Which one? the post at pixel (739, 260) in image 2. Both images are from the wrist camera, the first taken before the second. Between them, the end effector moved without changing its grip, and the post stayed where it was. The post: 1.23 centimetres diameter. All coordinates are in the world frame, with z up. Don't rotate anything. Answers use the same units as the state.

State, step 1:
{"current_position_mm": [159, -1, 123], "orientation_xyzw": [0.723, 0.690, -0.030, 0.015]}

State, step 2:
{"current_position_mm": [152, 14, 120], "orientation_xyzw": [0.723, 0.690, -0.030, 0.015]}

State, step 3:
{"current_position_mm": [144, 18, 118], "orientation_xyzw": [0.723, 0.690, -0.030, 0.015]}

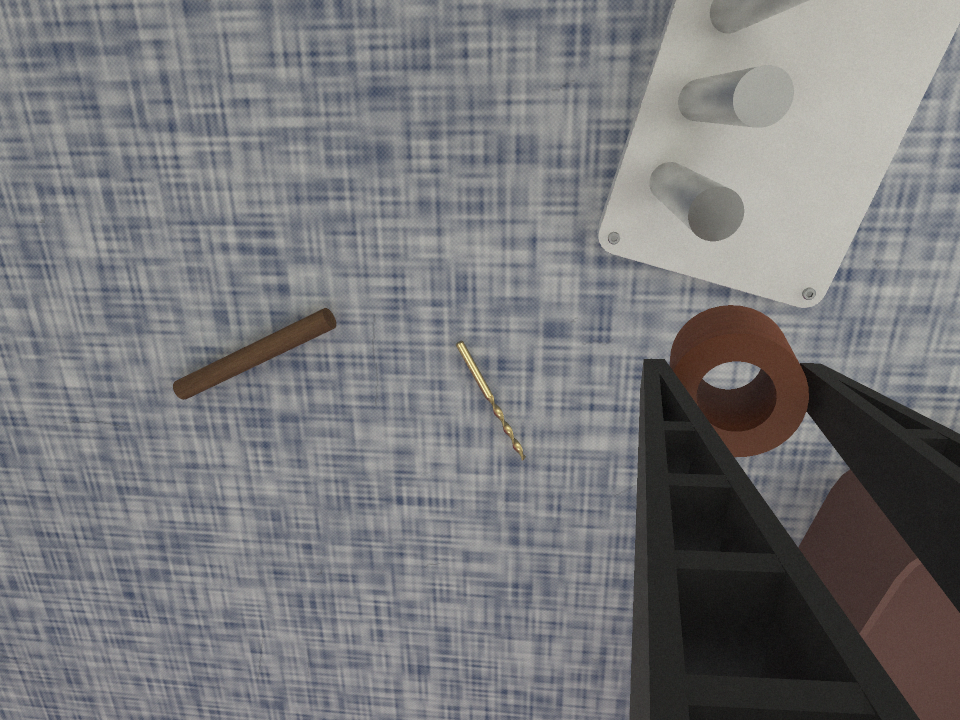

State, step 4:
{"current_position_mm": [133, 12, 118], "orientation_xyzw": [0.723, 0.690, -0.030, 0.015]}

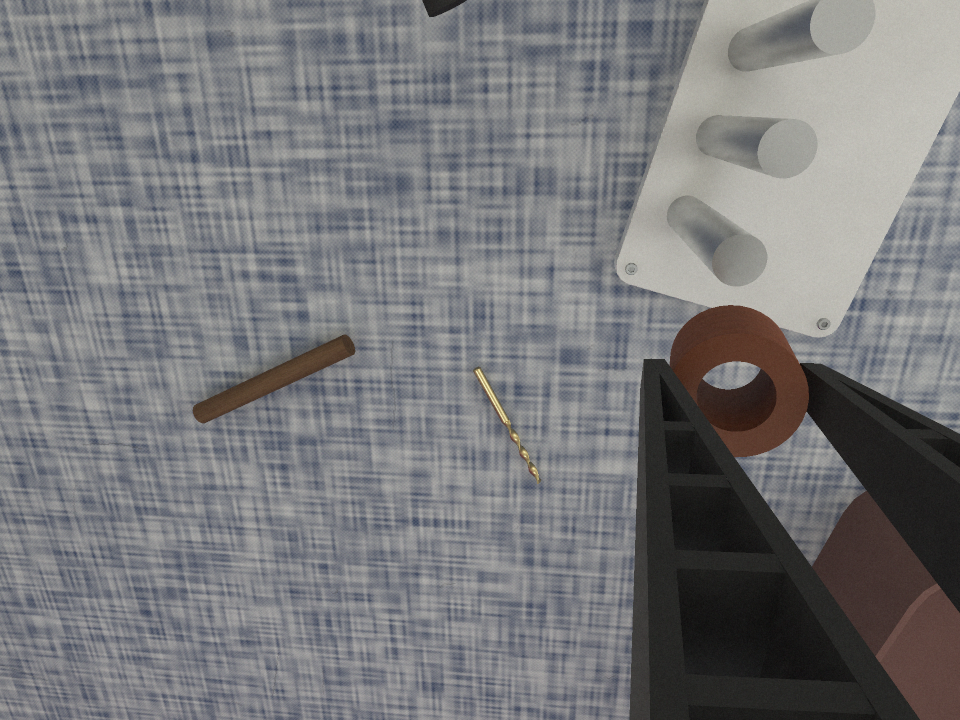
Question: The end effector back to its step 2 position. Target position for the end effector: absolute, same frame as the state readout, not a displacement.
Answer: [152, 14, 120]
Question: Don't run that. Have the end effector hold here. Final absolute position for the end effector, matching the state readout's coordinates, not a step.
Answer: [133, 12, 118]
